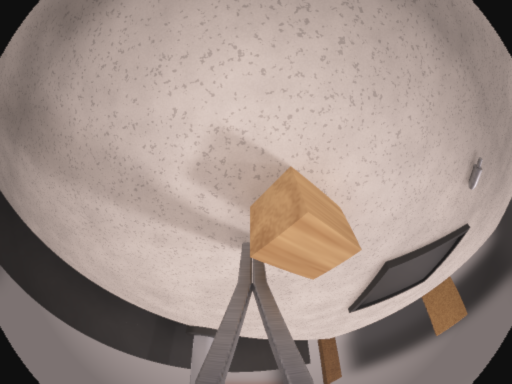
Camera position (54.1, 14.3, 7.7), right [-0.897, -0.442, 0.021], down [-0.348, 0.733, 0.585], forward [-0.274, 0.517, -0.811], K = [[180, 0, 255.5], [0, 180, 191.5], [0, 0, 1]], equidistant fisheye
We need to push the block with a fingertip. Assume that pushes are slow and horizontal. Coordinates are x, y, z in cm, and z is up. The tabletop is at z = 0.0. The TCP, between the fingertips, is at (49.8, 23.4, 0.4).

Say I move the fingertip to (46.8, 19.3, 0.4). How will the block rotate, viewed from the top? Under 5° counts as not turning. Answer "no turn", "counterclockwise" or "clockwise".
counterclockwise

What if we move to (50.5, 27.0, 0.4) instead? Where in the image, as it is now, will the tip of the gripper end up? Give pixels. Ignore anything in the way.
(225, 270)

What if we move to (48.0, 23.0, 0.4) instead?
(278, 252)
